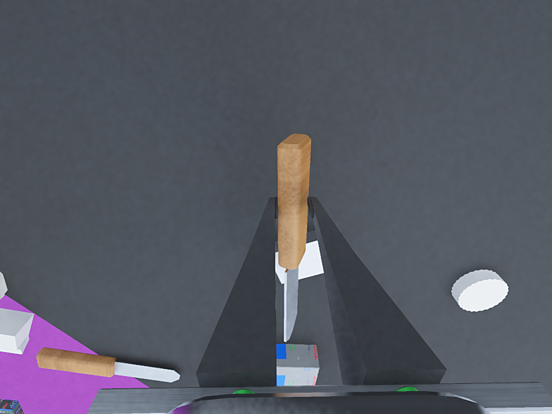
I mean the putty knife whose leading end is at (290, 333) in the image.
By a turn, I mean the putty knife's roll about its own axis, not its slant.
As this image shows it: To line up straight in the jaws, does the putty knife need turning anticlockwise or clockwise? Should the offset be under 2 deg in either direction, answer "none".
Anticlockwise
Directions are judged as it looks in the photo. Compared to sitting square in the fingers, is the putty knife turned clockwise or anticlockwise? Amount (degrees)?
Clockwise, 21 deg
